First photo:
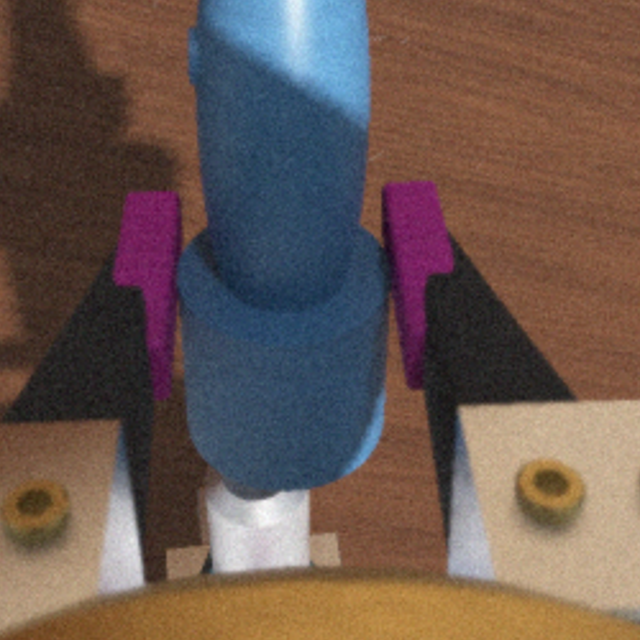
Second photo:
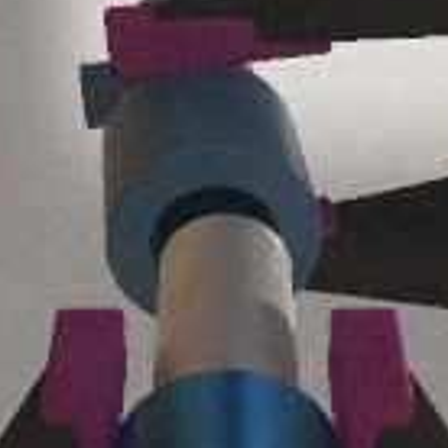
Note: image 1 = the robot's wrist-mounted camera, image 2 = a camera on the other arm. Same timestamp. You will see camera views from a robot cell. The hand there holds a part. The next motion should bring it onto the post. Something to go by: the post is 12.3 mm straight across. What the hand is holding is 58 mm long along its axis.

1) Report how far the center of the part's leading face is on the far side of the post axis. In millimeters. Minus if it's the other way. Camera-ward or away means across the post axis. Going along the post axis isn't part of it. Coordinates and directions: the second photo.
4
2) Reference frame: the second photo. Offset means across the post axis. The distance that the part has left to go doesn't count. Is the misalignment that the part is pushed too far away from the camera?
Yes
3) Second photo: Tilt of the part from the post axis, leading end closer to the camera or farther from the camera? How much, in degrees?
closer, 1°
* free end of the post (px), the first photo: (255, 470)
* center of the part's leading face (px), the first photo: (285, 413)
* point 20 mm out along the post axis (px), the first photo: (249, 356)
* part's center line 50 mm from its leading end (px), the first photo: (281, 22)
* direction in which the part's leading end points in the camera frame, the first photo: [0.01, 0.85, 0.53]
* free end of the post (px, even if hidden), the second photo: (224, 258)
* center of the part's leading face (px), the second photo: (214, 242)
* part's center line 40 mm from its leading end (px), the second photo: (188, 79)
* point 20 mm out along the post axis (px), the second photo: (223, 156)
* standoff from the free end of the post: 9 mm
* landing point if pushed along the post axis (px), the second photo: (214, 290)
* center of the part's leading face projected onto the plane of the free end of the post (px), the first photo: (286, 459)
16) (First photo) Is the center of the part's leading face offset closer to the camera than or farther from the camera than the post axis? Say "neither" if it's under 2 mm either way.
neither
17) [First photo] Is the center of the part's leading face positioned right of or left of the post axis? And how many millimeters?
right, 4 mm
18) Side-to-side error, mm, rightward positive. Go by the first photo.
4 mm
